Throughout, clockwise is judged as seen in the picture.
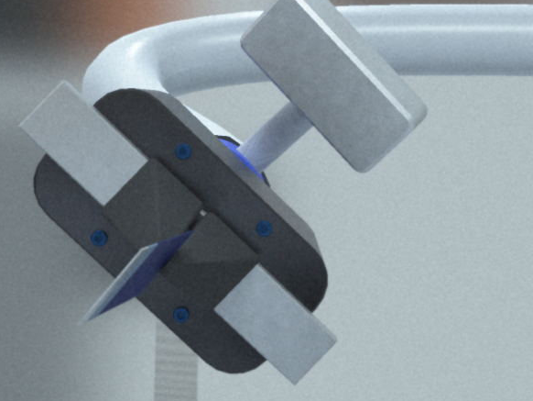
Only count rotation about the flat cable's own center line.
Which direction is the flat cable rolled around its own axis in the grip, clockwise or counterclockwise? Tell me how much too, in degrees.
counterclockwise, 4°

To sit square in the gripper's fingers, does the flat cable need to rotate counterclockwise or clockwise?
clockwise
